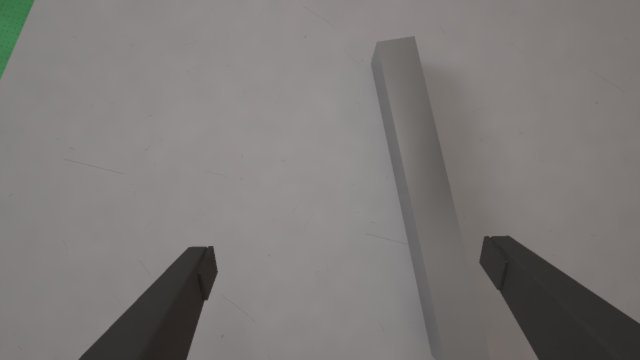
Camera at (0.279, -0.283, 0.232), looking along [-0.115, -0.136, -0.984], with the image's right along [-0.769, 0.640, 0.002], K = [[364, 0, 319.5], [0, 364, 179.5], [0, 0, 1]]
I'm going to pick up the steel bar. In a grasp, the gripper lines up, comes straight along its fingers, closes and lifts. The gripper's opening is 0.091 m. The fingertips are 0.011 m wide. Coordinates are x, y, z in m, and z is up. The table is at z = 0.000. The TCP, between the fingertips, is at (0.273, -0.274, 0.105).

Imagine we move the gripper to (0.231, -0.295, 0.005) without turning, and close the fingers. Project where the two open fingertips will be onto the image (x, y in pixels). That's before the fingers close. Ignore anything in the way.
(293, 184) and (436, 179)

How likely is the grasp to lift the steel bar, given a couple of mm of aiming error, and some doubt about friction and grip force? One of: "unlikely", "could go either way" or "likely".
could go either way

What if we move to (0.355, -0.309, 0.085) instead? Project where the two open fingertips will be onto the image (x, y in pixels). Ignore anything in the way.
(5, 323) and (243, 314)

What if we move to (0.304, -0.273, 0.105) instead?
(141, 321) and (415, 311)

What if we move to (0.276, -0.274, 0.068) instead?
(234, 260) and (439, 252)

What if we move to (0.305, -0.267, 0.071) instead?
(188, 317) and (404, 309)

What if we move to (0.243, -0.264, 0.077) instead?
(306, 229) and (520, 221)

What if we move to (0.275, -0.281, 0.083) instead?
(216, 245) and (441, 237)

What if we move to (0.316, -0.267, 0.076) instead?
(159, 339) and (385, 330)

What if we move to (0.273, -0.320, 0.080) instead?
(167, 172) and (381, 165)
